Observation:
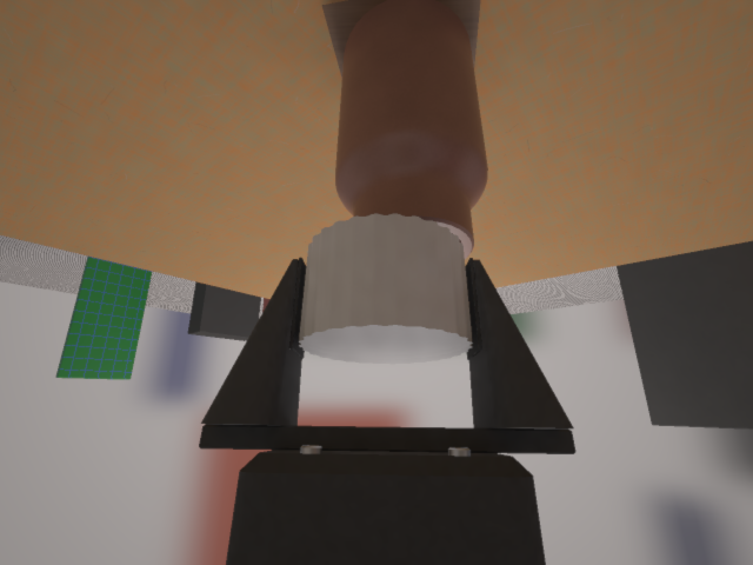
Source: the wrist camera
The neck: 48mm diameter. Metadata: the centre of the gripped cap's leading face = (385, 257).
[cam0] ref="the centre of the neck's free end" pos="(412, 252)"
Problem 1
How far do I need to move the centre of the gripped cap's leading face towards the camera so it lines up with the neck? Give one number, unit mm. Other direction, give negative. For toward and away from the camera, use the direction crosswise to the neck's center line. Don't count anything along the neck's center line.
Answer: -16

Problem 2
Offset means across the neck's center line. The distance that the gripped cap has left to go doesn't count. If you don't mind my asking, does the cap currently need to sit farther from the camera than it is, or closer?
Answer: farther

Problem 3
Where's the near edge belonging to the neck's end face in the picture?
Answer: (413, 220)

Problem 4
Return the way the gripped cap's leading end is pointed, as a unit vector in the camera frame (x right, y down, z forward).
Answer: [0.01, -0.92, 0.39]

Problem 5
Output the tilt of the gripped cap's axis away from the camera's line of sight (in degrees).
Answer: 63°

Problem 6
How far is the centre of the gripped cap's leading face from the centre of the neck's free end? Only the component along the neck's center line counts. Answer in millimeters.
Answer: 10 mm

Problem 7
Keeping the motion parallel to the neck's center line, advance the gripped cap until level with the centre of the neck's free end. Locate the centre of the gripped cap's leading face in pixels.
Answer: (385, 231)

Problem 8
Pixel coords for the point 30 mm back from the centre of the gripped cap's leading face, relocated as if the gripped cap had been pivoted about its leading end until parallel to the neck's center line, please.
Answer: (385, 342)
